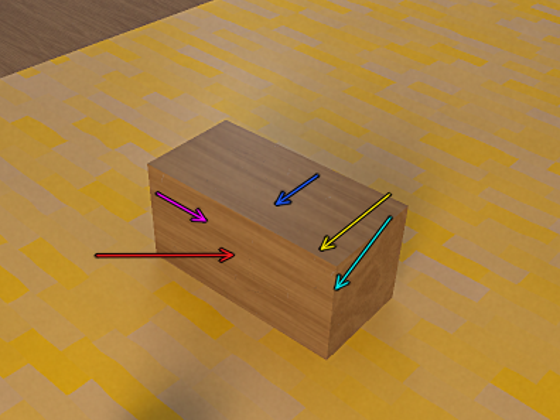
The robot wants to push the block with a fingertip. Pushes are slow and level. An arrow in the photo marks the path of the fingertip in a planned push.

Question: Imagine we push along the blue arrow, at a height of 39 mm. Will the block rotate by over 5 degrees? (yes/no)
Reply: yes
